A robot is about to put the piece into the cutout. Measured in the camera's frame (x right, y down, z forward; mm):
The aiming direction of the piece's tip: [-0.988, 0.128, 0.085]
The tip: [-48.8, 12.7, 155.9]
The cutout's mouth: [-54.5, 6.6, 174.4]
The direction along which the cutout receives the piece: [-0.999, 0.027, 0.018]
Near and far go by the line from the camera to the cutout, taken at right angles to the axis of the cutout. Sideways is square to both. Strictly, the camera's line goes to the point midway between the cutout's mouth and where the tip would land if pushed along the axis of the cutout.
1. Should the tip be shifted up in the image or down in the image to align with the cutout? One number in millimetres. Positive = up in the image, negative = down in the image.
+7.2
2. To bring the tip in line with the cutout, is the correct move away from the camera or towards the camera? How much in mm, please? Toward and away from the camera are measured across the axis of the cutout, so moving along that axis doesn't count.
away, 18.1 mm
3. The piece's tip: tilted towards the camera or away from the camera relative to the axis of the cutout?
away
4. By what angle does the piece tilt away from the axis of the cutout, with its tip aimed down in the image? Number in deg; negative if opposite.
+5.7
